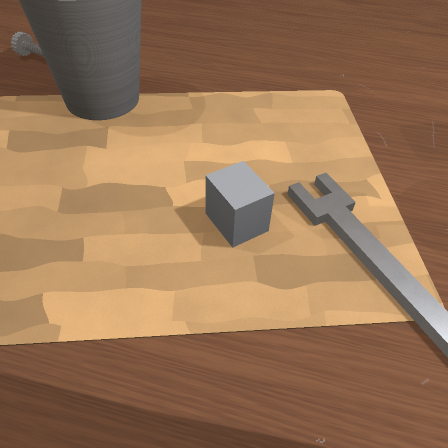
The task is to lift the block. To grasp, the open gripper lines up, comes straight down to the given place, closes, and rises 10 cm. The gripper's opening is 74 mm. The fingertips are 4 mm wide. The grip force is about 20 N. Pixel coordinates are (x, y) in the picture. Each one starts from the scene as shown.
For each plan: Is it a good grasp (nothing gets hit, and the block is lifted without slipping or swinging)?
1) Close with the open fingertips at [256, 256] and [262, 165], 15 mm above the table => No
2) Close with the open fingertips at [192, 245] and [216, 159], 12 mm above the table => No
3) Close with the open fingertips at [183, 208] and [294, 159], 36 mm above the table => No
